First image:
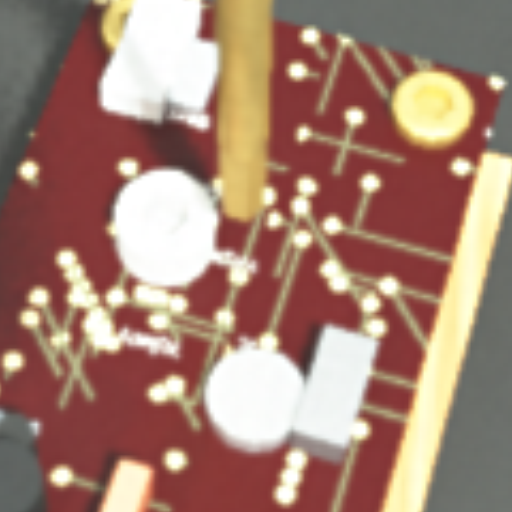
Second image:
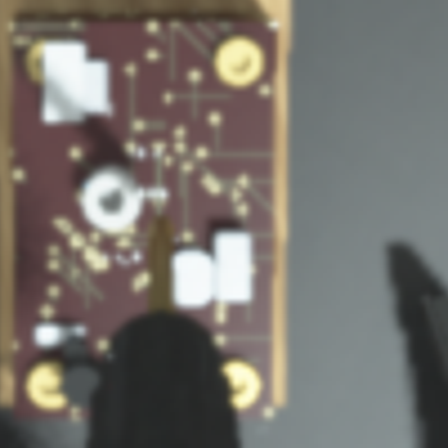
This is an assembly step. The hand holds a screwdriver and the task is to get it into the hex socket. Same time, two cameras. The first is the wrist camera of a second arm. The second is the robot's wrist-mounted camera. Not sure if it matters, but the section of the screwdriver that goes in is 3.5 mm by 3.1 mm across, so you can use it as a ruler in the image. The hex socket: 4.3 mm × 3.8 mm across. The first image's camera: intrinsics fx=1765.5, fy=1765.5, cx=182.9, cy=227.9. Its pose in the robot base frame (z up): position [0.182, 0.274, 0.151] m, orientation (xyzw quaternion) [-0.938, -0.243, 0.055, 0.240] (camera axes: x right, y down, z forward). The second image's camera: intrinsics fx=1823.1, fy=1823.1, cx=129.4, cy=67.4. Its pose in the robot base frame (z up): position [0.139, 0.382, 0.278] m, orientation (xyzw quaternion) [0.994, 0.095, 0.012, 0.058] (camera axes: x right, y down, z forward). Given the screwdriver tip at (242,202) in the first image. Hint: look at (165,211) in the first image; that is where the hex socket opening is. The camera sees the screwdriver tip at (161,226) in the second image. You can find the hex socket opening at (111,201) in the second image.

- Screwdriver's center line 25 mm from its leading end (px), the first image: (243,23)
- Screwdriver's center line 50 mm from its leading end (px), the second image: (162,342)
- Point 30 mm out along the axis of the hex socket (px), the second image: (112,246)
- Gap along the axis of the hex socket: 8.5 mm
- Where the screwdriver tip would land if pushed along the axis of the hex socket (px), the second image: (159,214)
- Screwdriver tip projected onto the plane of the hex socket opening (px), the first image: (237,254)
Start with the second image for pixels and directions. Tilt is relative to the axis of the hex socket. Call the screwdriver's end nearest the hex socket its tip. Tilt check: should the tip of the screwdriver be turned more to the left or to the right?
left
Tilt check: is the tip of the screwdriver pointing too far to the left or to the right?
right
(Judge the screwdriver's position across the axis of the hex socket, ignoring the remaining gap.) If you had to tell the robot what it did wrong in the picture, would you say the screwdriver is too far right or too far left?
I'd say it's too far right.
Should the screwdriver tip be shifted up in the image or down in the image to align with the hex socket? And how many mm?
Up, 1.9 mm
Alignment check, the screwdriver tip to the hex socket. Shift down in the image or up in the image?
Up
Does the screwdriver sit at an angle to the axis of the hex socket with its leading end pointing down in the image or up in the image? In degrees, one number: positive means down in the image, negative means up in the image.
-3.0
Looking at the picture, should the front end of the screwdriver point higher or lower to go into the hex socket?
lower
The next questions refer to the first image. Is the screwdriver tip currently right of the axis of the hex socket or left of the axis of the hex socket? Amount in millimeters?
Right, 6.0 mm
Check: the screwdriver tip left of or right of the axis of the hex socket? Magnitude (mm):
Right, 6.0 mm
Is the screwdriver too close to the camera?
Yes.
